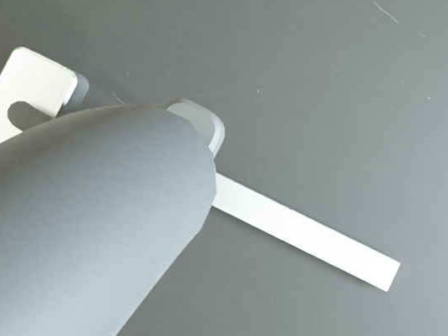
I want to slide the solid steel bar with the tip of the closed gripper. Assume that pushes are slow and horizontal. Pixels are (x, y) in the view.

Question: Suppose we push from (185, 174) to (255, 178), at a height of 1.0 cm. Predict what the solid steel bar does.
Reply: It slides, and turns clockwise by about 10° (seen from above).
